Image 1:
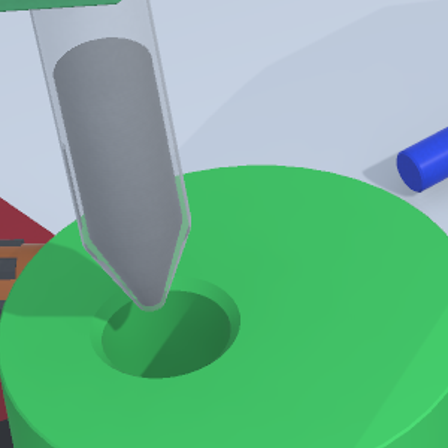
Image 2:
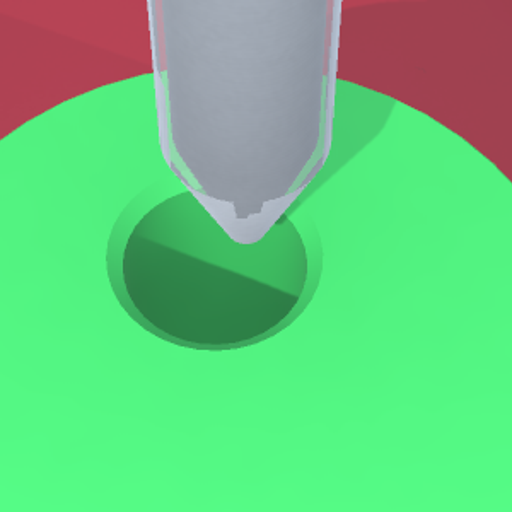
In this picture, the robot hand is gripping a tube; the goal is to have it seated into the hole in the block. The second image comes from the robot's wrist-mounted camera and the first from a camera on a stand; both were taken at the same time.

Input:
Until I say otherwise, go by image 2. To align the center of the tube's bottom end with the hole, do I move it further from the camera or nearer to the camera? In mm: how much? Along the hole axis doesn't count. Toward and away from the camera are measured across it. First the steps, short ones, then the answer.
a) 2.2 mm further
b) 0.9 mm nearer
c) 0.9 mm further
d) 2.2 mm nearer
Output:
Image 2: tip at (246, 227), hole at (214, 255)
Image 1: tip at (151, 302), hole at (165, 326)
Let g be the gap along the axis, d the offset away from image 2's camera, and s the offset to the right in image 2
s ≈ 3.4 mm
In image 2 it looks 2.8 mm out along the axis: 0.54 g + 0.84 d - 0.02 s = 2.8
In image 1 it looks 3.9 mm out along the axis: 0.74 g + 0.12 d + 0.66 s = 3.9
Solving: g = 1.9 mm, d = 2.2 mm
So: d
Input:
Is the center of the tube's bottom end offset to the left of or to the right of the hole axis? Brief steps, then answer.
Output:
Tip at (246, 227), hole at (214, 255)
Gap along the axis ≈ 1.9 mm
Pushed straight in, it lands at (246, 238)
Its miss has a component of 31.6 px to the right
Scale that way ≈ 9.33 px/mm
Offset = 31.6 / 9.33 = 3.4 mm
So: Right
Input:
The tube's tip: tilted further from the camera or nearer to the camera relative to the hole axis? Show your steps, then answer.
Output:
If it were straight, the tube would be seen about 34° from end-on
It's seen about 37° from end-on
Its top leans 37 - 34 = 3° further from the camera, so its tip points nearer to the camera
So: Nearer
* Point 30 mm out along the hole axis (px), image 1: (144, 174)
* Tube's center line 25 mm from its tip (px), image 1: (125, 177)
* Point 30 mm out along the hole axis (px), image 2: (208, 68)
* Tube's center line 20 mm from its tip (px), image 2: (245, 99)
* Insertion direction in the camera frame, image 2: [-0.03, 0.42, 0.91]
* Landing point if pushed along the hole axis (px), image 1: (152, 311)
